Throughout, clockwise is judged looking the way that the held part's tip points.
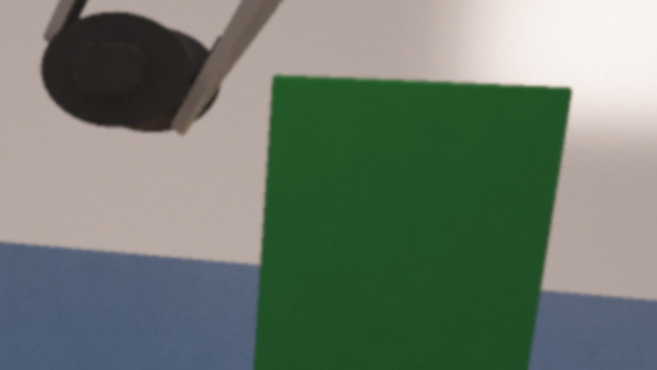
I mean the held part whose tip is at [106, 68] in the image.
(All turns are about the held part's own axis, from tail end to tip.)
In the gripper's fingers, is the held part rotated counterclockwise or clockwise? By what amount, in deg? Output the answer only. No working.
Clockwise, 30°

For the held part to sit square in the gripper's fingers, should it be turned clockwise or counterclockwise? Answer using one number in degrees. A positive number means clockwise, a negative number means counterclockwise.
-30
